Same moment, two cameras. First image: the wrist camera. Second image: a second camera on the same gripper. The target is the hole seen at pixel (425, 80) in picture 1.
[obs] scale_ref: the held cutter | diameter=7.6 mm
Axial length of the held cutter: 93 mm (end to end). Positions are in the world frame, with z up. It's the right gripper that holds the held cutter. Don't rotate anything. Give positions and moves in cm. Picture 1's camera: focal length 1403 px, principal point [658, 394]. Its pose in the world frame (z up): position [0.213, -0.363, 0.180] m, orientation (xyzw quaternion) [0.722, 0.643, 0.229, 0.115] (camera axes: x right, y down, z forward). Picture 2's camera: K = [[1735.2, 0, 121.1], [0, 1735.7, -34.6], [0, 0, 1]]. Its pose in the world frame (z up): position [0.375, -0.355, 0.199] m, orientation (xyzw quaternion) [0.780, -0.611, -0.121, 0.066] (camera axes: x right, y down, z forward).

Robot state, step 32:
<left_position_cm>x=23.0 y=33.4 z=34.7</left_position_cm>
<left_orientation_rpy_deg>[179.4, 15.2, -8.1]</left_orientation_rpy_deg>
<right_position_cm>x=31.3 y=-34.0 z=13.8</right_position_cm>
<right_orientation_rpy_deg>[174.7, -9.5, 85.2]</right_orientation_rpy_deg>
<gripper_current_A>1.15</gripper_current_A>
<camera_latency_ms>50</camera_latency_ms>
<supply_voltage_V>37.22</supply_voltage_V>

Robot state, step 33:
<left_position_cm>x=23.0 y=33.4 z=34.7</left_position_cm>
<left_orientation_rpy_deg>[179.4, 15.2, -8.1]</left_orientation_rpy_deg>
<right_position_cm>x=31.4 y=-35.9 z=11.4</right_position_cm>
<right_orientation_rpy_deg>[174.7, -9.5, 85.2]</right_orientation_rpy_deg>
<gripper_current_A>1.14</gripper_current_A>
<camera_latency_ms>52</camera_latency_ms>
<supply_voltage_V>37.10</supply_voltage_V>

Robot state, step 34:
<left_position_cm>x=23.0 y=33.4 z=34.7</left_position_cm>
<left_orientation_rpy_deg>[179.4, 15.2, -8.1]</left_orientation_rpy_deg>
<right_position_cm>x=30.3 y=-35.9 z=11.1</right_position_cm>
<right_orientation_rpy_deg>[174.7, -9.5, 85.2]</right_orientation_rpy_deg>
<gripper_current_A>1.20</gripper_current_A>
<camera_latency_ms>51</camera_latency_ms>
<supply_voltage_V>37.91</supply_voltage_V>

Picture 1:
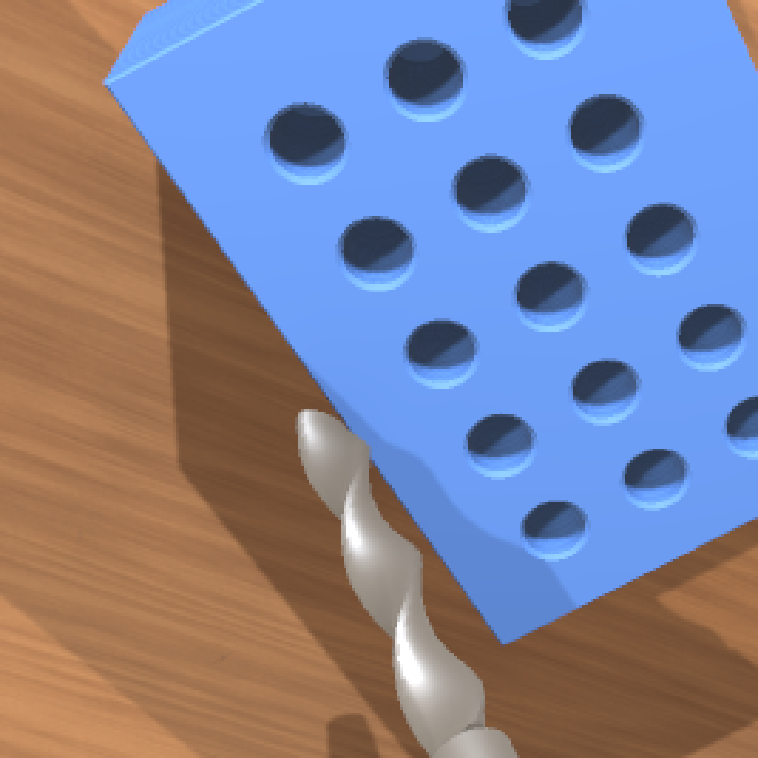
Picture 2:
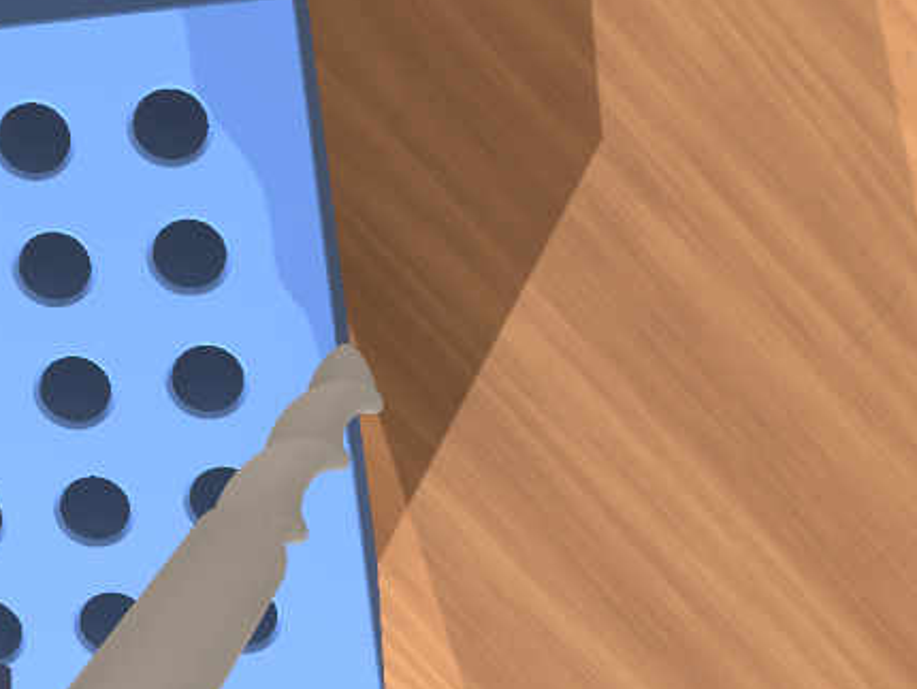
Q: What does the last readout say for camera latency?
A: 51 ms

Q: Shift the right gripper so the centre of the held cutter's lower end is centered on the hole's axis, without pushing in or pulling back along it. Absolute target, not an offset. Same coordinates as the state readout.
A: x=26.5 y=-34.1 z=11.1

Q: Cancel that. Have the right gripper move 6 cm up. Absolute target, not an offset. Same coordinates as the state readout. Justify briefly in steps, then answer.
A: Now at x=30.3 y=-35.9 z=11.1
Move by x=0.0 y=0.0 z=6.0
x: 30.3 + 0.0 = 30.3
y: -35.9 + 0.0 = -35.9
z: 11.1 + 6.0 = 17.1
Answer: x=30.3 y=-35.9 z=17.1
